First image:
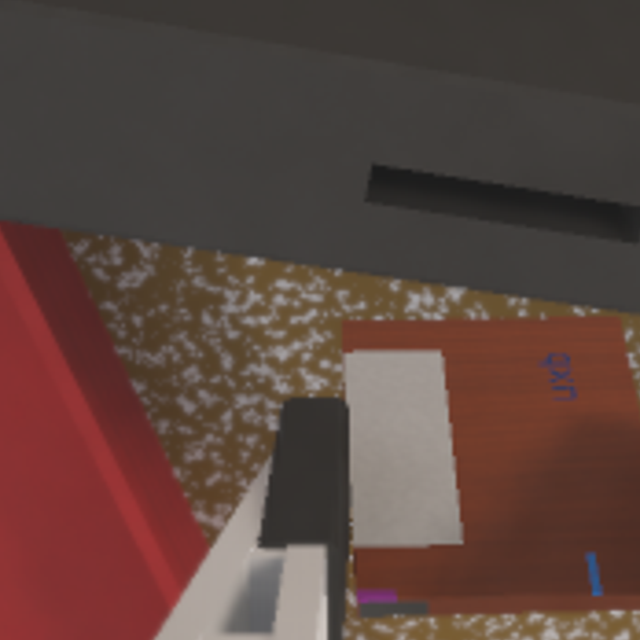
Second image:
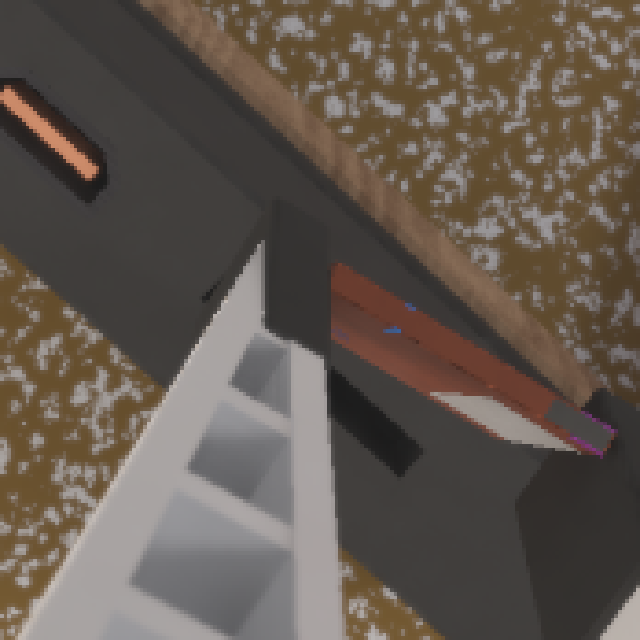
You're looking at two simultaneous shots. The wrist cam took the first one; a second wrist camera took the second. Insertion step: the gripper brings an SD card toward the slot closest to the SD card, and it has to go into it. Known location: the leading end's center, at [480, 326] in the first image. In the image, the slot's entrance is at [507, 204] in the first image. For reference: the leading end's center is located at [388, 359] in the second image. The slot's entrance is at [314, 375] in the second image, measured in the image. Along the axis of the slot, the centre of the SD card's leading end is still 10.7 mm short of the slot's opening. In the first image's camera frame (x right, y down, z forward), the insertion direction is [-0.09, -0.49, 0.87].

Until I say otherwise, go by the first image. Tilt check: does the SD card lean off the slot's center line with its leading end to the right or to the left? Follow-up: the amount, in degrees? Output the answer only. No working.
6.3° right
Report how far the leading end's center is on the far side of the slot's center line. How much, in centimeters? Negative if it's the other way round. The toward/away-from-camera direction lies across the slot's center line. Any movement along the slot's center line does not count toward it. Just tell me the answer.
0.53
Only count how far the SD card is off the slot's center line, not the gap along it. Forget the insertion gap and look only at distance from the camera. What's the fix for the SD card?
Move it toward the camera.
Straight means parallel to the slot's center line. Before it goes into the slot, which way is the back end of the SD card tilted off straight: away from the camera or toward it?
The back end is tilted 13.8° away from the camera.
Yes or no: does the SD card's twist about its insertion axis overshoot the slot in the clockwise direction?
No
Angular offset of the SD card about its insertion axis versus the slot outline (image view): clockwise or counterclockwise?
counterclockwise
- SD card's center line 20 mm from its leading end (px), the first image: [502, 491]
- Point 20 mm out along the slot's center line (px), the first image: [542, 298]
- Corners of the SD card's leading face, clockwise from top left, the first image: [341, 319], [619, 314], [616, 333], [341, 337]
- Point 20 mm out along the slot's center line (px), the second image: [312, 427]
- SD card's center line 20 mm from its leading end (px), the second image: [436, 359]
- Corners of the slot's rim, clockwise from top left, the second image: [226, 270], [426, 451], [400, 478], [200, 299]
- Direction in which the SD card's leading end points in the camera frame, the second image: [-0.15, 0.00, 0.99]
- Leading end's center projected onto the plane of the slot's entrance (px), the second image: [385, 335]
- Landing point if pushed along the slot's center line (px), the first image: [465, 275]
